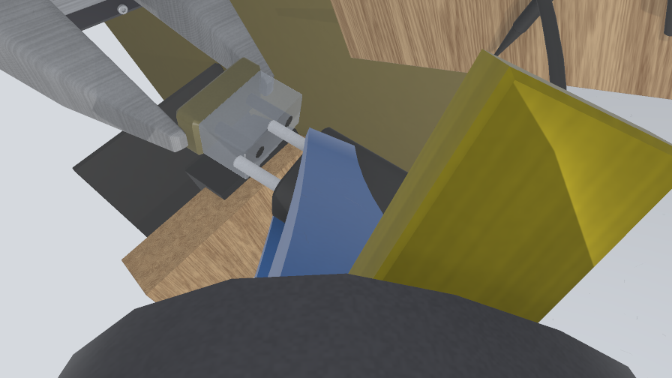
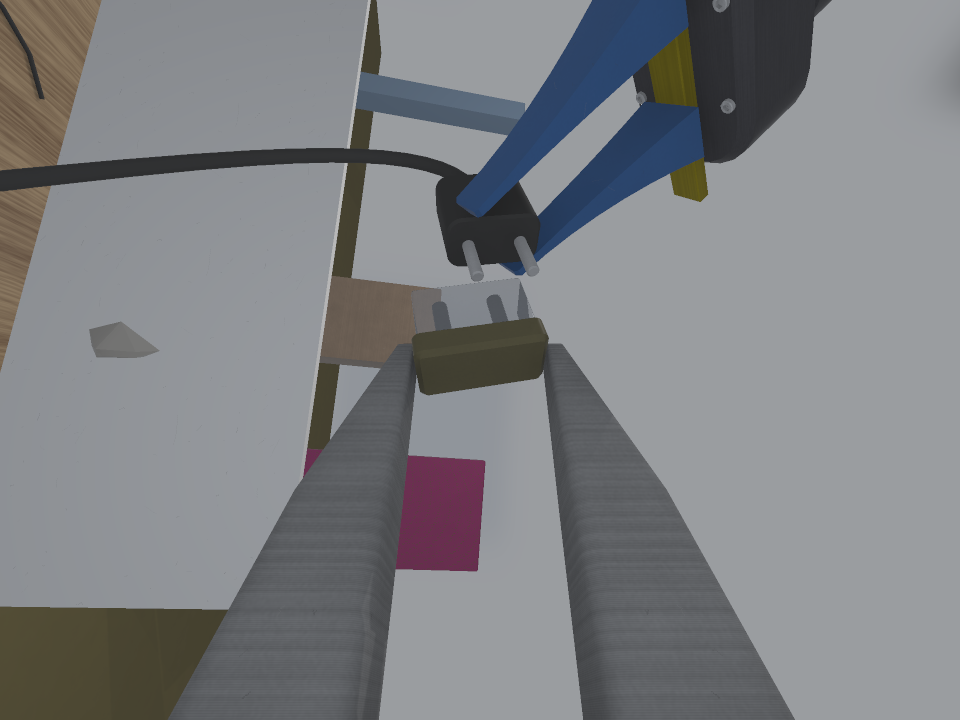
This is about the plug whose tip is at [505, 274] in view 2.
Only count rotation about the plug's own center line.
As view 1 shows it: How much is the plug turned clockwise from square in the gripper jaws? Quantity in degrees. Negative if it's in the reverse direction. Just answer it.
-32
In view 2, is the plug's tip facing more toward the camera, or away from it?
Toward
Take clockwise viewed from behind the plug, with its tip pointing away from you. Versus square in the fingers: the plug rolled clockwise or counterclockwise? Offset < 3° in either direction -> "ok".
Counterclockwise
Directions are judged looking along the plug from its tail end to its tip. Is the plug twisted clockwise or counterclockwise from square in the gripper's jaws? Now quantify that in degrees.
Counterclockwise, 32°
